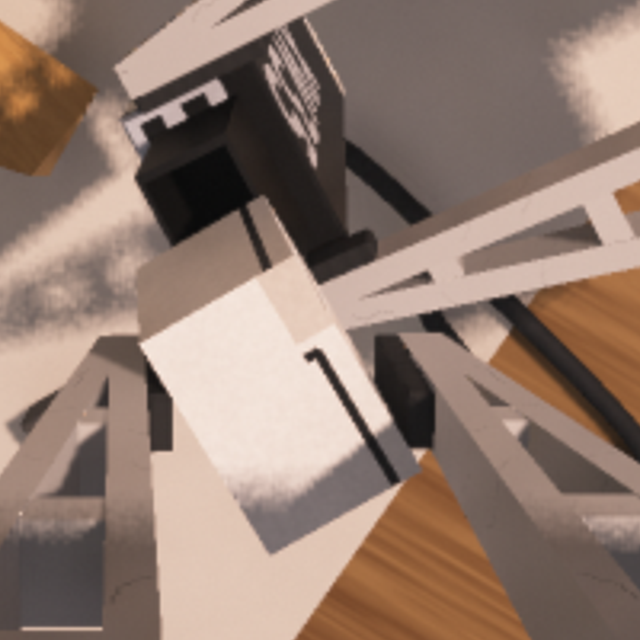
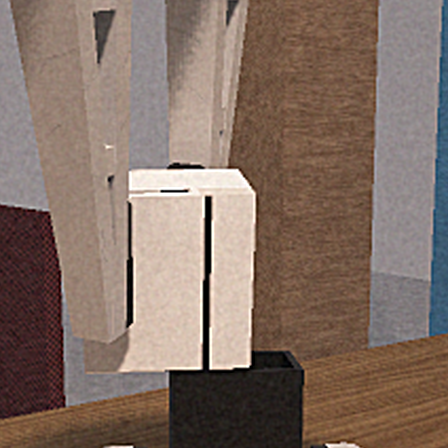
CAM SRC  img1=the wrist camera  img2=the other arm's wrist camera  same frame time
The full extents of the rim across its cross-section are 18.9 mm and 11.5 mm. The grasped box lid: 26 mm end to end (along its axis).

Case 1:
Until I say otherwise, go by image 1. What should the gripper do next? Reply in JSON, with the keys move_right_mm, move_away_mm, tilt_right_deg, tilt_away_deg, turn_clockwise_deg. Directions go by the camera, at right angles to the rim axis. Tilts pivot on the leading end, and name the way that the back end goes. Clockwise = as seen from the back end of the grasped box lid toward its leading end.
{"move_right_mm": -5.5, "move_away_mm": -9.0, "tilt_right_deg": -8, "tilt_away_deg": 6, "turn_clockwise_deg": 2}
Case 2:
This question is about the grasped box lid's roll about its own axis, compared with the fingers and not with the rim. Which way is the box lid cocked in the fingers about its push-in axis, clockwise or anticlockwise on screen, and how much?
anticlockwise, 30°
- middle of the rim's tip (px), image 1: (219, 229)
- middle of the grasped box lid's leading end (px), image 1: (253, 321)
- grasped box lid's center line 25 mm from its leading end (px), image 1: (280, 405)
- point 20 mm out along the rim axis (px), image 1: (202, 296)
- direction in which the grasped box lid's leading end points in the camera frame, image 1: [0.01, -0.12, 0.99]
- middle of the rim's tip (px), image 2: (233, 360)
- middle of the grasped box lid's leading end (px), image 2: (162, 349)
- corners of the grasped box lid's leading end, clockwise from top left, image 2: (84, 330), (232, 326), (249, 369), (84, 374)
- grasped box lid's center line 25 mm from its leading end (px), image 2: (163, 186)
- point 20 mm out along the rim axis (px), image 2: (234, 227)
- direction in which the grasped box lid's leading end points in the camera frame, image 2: [0.01, 0.94, 0.34]
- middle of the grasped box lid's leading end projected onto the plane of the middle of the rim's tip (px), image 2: (162, 359)
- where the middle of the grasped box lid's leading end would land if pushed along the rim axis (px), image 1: (254, 315)
